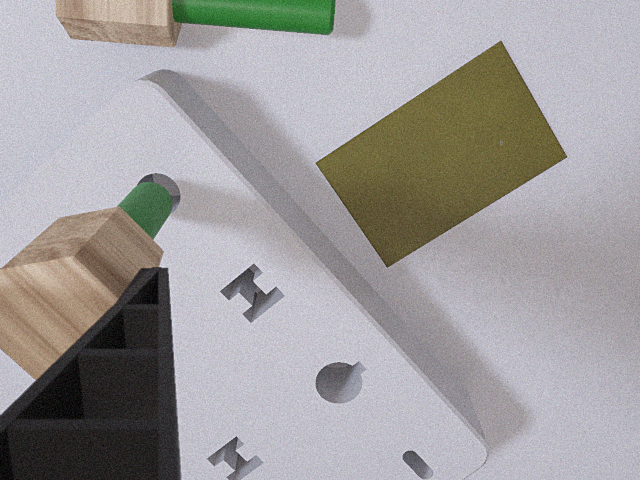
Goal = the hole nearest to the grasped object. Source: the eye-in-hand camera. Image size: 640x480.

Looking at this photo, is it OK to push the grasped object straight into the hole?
Yes. It's lined up and straight, so guide it straight in.

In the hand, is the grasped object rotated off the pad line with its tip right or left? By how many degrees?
0°

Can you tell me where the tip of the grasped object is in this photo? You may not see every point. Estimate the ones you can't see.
[151, 202]

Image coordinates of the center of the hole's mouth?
[157, 195]

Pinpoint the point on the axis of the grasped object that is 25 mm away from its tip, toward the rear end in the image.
[129, 230]

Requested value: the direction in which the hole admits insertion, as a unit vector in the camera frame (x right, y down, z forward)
[0.00, -0.33, 0.95]

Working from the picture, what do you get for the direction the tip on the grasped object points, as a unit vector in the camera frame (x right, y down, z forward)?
[-0.01, -0.33, 0.95]

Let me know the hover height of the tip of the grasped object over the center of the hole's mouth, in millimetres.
8

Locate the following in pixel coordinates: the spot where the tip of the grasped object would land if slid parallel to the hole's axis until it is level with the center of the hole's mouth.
[157, 194]

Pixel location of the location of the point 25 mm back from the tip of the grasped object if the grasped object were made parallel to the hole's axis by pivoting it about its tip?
[128, 230]

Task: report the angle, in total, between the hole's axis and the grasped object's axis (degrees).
0
